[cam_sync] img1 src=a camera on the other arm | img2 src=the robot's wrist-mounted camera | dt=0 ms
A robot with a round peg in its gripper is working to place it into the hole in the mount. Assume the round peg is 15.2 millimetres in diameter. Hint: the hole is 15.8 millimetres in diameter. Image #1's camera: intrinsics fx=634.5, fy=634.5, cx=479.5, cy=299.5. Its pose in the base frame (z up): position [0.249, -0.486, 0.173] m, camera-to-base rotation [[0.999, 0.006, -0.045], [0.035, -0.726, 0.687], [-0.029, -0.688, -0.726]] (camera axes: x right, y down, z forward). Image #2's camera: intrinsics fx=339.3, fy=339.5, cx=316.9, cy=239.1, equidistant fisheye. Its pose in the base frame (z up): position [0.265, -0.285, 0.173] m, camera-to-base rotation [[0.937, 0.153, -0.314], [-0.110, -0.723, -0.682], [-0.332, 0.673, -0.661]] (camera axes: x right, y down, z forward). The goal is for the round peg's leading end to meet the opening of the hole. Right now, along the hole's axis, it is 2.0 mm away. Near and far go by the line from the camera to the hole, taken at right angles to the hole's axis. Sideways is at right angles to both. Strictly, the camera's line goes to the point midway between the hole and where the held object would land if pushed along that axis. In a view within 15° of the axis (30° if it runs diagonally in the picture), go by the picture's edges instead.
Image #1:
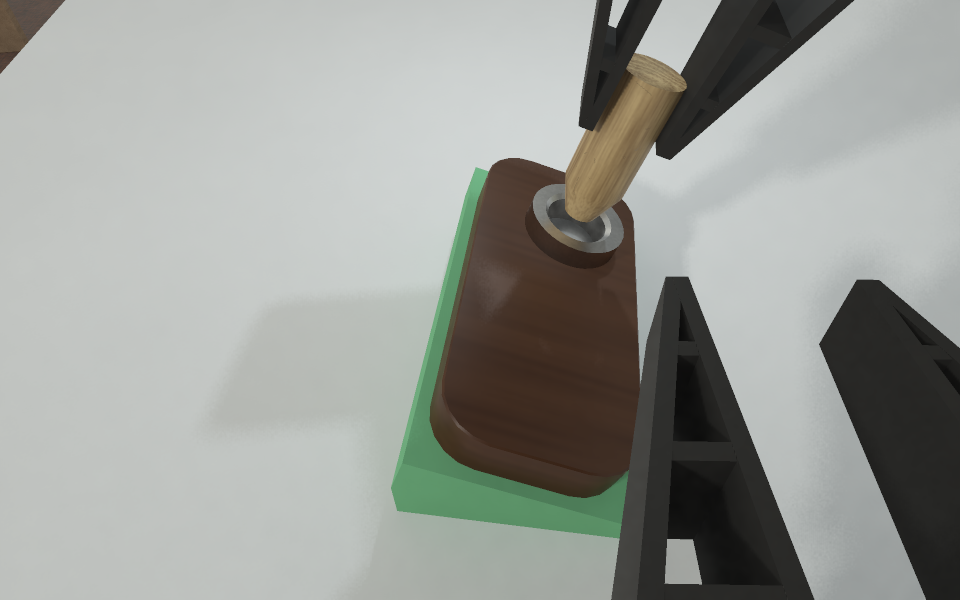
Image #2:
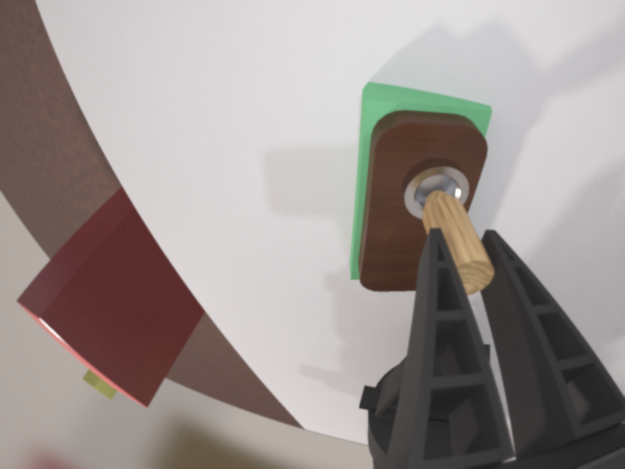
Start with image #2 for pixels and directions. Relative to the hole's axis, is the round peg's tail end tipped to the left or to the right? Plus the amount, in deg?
2° right

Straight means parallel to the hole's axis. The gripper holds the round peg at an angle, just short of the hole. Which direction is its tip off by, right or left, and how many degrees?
Left, 2 degrees

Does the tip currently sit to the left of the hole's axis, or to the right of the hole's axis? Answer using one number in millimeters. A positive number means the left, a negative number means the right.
1

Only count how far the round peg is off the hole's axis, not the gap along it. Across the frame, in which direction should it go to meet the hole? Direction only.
right

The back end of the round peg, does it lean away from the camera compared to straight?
No

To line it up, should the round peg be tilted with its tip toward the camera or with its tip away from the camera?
Tilt it 3° with its tip toward the camera.
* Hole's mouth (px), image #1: x=578, y=217
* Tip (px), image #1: x=579, y=211
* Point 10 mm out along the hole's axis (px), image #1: x=595, y=187
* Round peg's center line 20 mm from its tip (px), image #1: x=614, y=145
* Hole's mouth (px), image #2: x=437, y=195
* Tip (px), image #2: x=436, y=199
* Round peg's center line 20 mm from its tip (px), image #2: x=452, y=235
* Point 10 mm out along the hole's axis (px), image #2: x=444, y=212
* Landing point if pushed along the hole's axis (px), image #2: x=435, y=196
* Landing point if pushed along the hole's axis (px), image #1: x=576, y=217

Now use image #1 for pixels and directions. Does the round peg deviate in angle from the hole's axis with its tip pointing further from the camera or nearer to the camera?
Nearer
